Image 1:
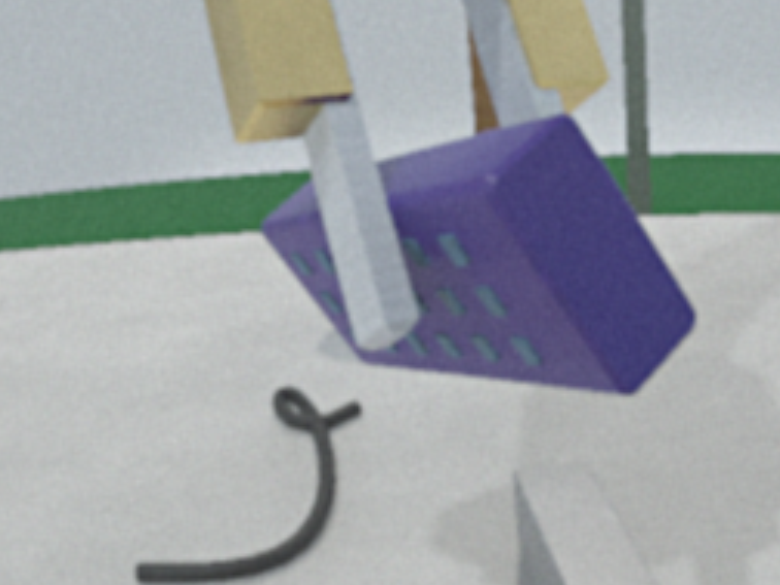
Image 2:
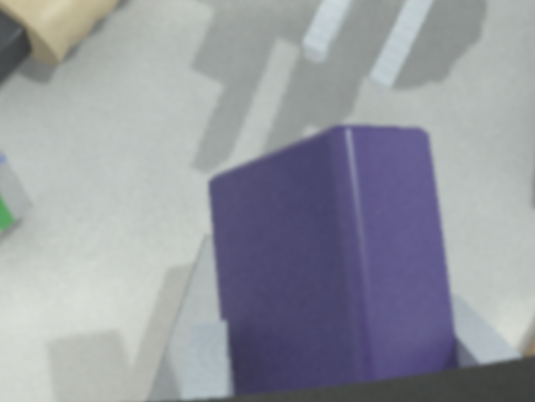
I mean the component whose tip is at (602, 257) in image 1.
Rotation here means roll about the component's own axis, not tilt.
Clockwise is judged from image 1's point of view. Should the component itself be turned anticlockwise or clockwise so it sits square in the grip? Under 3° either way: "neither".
Clockwise

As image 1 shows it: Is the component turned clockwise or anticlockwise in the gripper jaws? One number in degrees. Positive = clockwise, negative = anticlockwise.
-31
